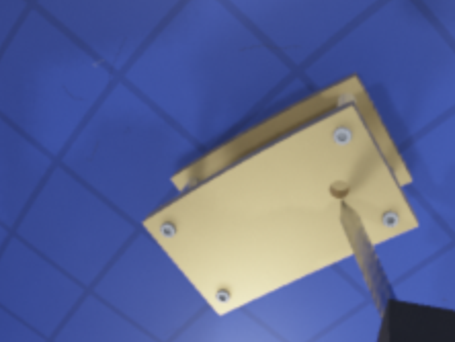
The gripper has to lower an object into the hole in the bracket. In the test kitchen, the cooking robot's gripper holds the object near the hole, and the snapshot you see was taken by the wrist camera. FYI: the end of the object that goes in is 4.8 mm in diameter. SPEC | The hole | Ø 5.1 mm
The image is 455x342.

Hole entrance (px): [339, 189]
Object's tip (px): [341, 200]
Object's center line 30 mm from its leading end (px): [376, 279]
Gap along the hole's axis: 0.3 mm
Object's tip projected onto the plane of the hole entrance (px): [341, 200]

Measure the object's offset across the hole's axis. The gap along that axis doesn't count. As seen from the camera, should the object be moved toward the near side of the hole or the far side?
near

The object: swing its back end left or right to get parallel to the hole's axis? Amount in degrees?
Left, 17°

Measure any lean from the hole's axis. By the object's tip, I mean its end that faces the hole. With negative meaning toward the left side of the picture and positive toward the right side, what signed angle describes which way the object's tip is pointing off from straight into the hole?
-17°

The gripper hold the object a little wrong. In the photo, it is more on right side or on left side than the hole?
Right side

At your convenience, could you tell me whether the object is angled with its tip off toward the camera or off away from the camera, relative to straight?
Toward

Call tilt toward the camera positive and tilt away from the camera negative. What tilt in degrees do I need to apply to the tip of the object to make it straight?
-7°
